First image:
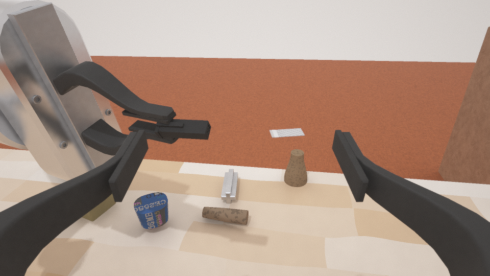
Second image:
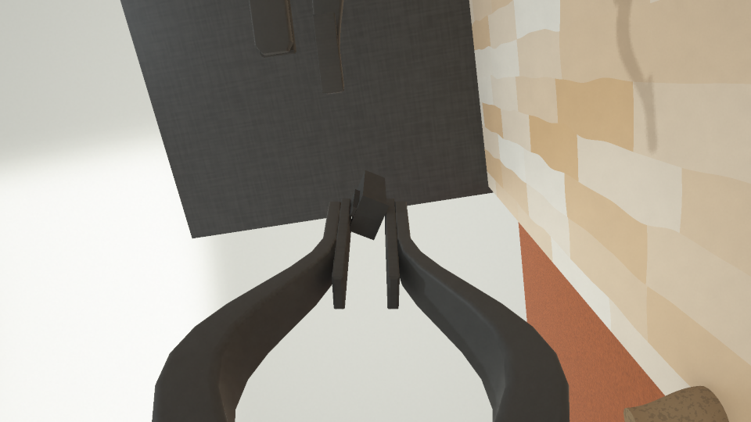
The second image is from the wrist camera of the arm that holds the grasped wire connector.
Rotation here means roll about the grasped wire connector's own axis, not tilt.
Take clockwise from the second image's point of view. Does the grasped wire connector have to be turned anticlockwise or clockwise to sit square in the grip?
Anticlockwise
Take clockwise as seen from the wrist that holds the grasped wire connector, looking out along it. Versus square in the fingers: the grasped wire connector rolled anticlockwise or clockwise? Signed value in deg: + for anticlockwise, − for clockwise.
-22
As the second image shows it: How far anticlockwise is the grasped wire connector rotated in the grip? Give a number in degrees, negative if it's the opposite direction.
-22
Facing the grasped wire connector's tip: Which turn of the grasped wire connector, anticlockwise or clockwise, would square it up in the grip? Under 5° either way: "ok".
Clockwise
